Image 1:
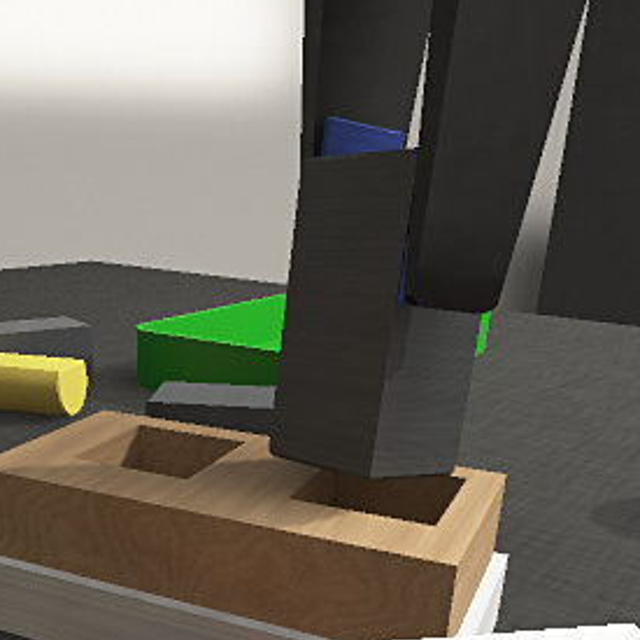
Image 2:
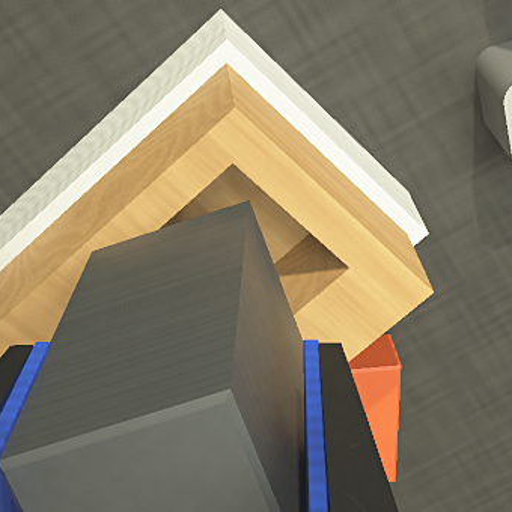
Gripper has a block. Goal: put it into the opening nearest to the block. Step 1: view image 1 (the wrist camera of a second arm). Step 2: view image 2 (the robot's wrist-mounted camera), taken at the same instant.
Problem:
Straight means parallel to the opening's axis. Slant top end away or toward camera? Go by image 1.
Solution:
toward
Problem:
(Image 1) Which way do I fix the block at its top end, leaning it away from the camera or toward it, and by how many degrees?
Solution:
Toward the camera, 10°
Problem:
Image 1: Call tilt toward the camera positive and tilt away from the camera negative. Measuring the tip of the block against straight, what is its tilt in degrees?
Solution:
+10°
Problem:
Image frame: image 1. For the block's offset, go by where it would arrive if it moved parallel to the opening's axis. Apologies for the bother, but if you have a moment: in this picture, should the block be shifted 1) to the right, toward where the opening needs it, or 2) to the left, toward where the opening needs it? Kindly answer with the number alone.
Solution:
1
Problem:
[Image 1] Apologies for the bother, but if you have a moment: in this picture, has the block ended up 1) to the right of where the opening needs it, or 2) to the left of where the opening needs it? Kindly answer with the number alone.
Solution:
2
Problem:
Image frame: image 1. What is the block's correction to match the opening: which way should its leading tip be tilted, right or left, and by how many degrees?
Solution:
Right, 3 degrees
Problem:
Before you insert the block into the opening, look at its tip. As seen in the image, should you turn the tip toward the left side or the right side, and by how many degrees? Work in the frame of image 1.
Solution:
The right side, 3 degrees
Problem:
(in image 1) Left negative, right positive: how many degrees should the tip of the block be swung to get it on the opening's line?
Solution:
3°
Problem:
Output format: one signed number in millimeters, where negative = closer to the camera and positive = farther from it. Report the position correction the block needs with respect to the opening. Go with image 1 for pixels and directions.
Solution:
-3.3
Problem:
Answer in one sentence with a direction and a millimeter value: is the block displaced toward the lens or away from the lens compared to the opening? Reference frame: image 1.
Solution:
It is displaced 3.3 mm away from the lens.
